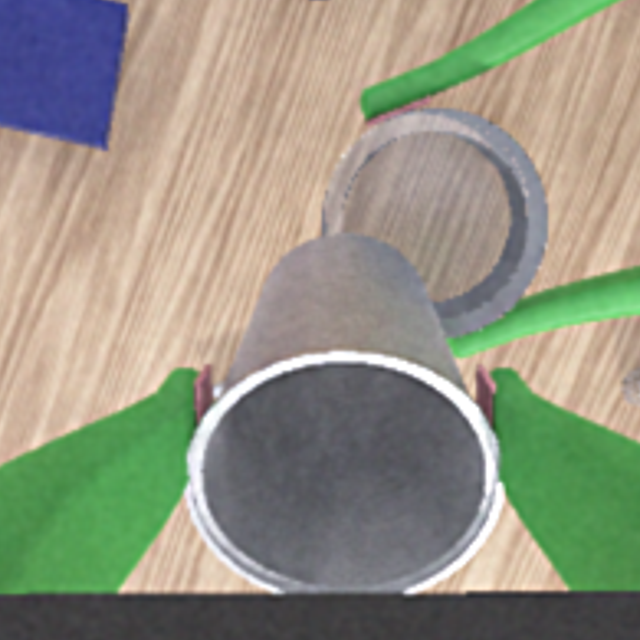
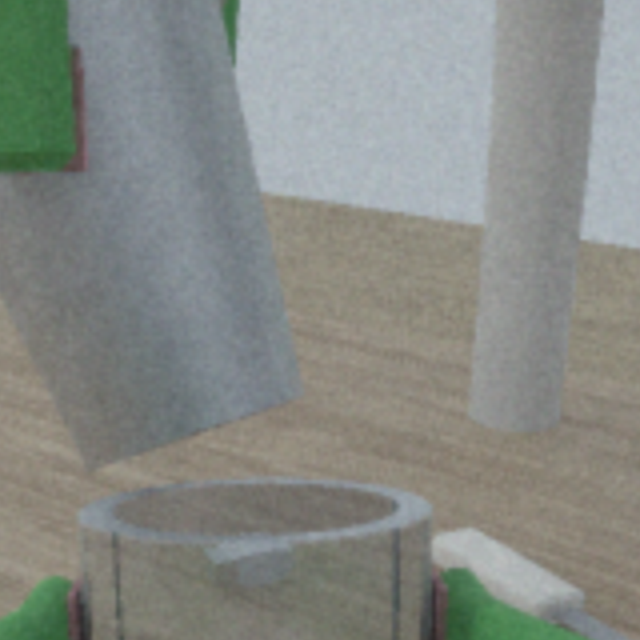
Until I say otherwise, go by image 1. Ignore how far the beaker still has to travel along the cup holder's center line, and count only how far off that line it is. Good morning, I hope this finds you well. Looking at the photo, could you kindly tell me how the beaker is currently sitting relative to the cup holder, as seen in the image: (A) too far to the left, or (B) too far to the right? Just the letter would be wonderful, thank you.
A
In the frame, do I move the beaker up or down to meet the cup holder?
up
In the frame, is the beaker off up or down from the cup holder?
down
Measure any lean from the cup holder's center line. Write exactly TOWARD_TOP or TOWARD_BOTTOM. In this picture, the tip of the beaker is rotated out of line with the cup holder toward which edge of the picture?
TOWARD_TOP
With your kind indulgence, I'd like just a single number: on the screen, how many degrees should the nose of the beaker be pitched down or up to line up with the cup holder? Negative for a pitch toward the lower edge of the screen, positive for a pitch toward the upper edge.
-19°
